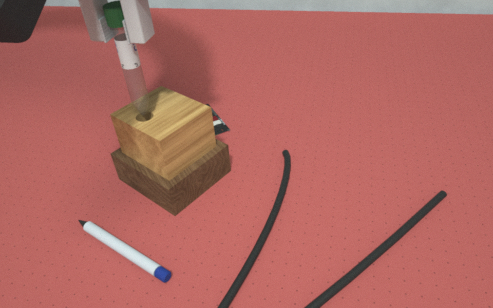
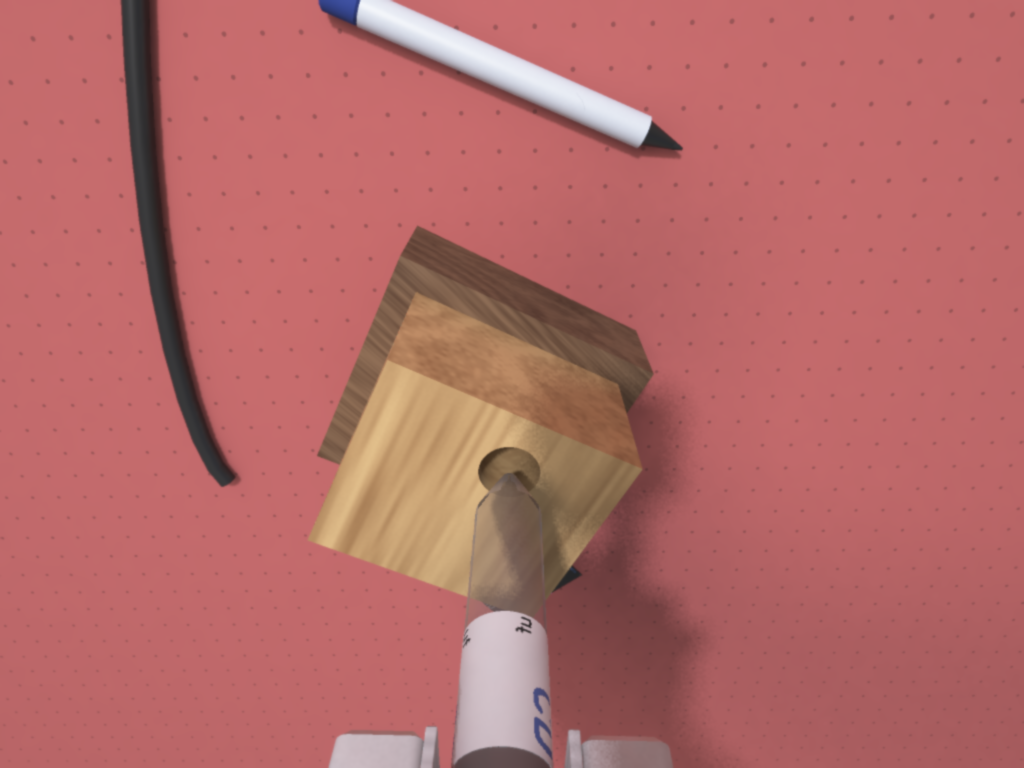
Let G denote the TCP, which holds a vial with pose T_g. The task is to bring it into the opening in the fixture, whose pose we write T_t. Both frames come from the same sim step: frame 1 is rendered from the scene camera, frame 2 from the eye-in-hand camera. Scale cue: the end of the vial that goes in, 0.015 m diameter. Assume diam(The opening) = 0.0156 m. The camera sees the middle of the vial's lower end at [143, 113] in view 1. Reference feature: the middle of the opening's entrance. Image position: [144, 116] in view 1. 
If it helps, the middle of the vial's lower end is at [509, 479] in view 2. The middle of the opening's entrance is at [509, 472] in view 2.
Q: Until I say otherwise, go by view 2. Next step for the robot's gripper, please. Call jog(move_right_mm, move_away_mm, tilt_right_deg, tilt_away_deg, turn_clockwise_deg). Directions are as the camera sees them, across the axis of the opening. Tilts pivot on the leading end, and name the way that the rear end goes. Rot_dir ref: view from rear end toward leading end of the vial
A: jog(0.0, 0.1, 0, 0, 0)
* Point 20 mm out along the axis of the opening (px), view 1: [139, 96]
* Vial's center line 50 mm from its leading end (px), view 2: [504, 654]
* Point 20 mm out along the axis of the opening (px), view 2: [507, 527]
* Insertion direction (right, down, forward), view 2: [0.01, -0.48, 0.88]
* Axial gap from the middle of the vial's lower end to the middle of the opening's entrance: 2.8 mm
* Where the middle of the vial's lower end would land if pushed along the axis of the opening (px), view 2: [509, 472]
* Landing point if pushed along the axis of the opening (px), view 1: [144, 116]
